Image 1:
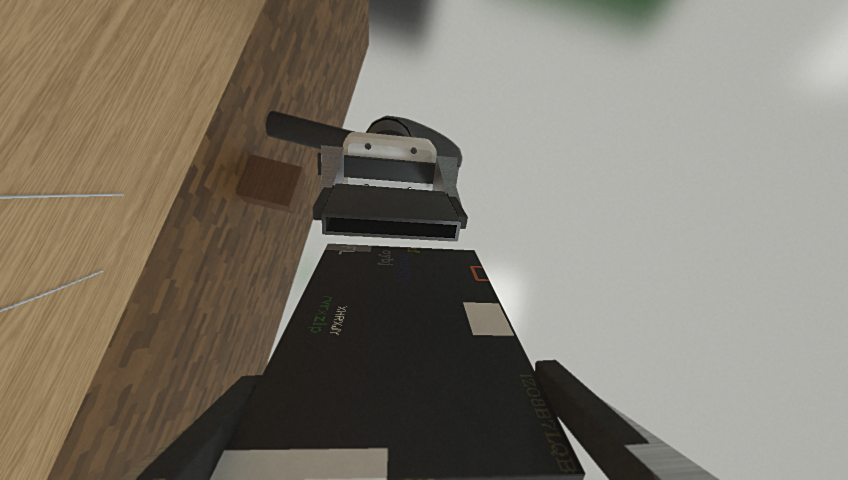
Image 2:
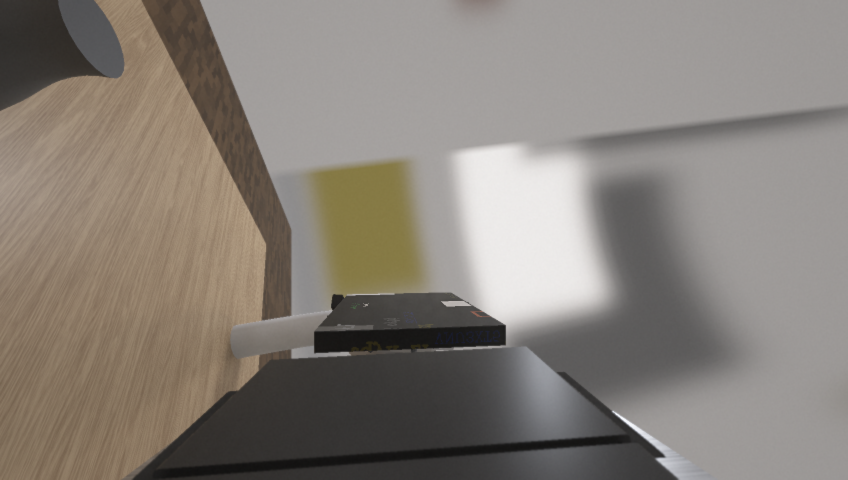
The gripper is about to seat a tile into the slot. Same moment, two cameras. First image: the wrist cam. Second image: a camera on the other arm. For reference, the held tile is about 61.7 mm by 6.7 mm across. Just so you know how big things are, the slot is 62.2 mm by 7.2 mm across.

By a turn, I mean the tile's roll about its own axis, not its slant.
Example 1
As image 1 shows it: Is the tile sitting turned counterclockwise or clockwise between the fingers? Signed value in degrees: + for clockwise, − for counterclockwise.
+4
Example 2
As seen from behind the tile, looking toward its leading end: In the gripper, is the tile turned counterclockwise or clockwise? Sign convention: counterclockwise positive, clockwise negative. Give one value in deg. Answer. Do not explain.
-4
